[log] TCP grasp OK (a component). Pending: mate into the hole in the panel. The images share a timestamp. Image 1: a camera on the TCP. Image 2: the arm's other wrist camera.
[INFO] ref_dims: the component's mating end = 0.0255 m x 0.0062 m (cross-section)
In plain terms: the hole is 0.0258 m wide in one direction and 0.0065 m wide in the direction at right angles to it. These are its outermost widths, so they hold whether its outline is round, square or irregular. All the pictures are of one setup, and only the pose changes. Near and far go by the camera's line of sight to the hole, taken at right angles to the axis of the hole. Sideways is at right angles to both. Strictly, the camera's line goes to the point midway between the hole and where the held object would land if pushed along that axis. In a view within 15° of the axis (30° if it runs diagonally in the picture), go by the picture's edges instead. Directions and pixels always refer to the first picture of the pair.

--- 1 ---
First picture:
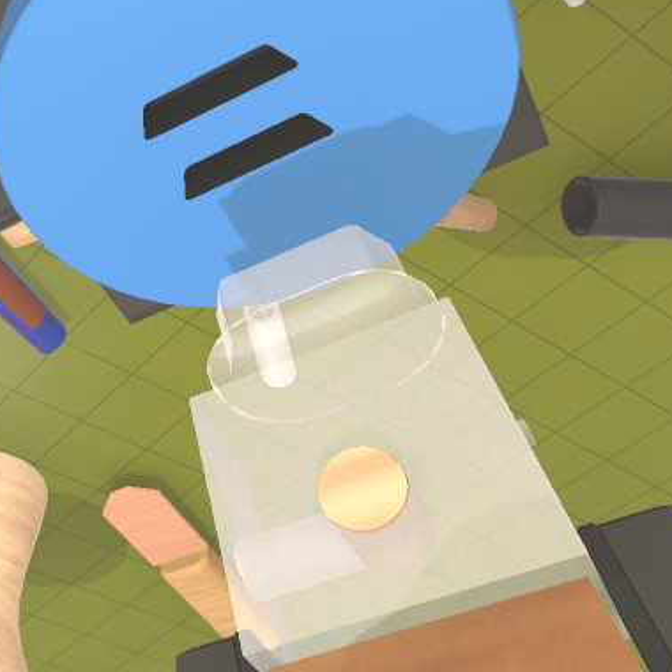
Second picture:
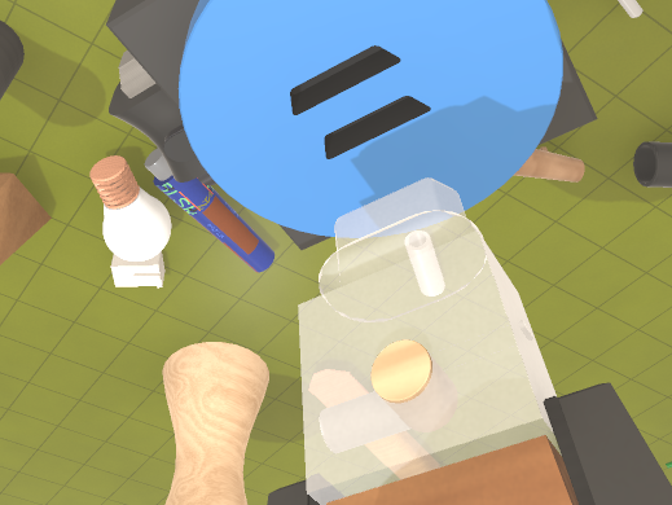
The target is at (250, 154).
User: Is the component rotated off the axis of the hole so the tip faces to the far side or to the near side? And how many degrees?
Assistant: 0 deg
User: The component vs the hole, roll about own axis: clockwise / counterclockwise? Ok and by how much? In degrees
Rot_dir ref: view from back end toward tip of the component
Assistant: 0 deg
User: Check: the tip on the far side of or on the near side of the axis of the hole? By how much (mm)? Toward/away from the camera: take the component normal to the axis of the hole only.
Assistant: 0 mm

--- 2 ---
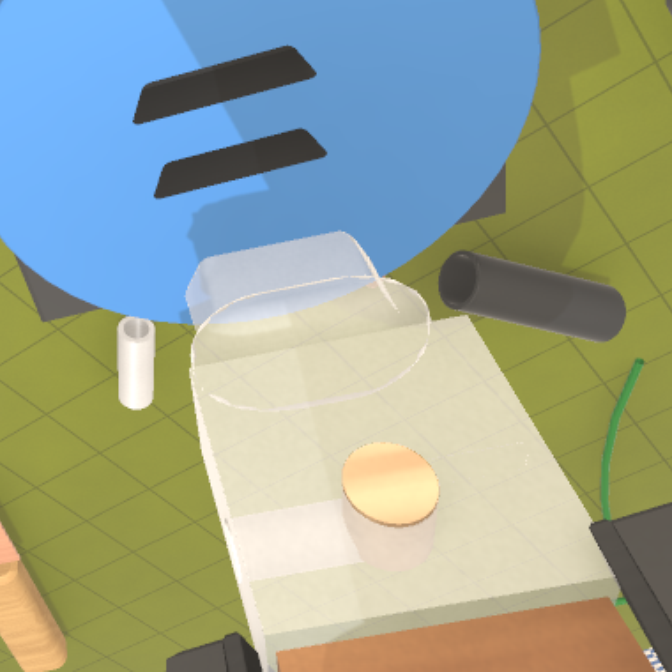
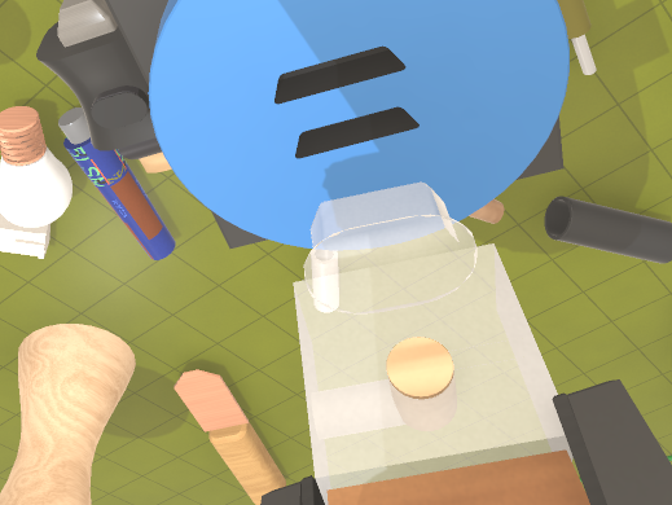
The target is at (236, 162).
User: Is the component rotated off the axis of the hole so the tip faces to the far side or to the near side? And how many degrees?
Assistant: 2 deg to the near side
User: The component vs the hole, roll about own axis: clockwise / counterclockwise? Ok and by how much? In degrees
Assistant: 5 deg clockwise
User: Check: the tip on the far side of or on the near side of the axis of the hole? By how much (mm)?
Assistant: 6 mm to the far side

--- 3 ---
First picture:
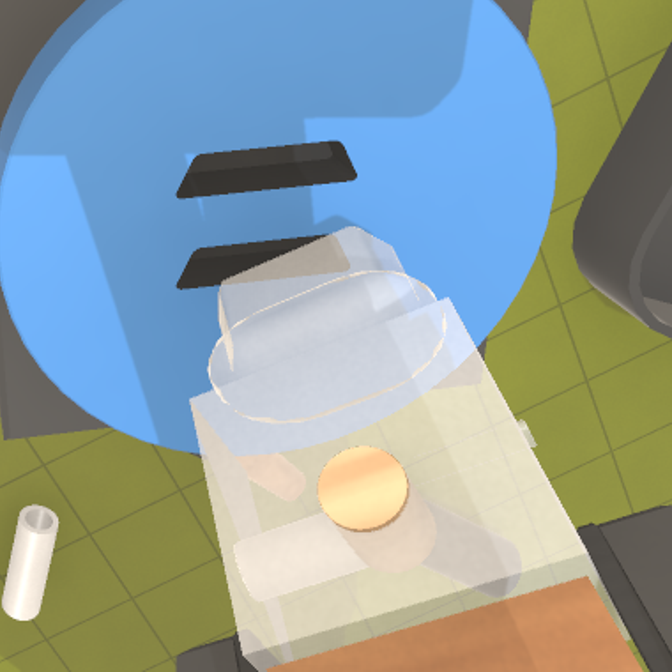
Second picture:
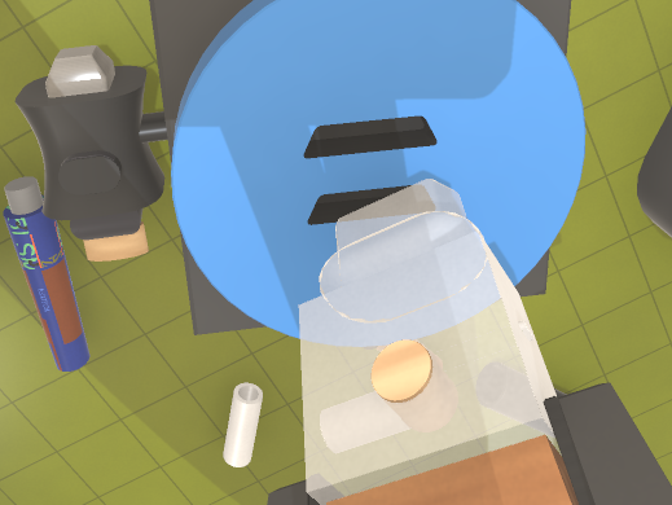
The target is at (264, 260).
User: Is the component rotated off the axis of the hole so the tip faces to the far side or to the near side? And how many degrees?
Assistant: 8 deg to the near side
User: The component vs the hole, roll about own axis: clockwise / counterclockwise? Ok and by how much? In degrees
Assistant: 29 deg counterclockwise
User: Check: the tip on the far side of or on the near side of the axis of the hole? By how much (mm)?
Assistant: 0 mm
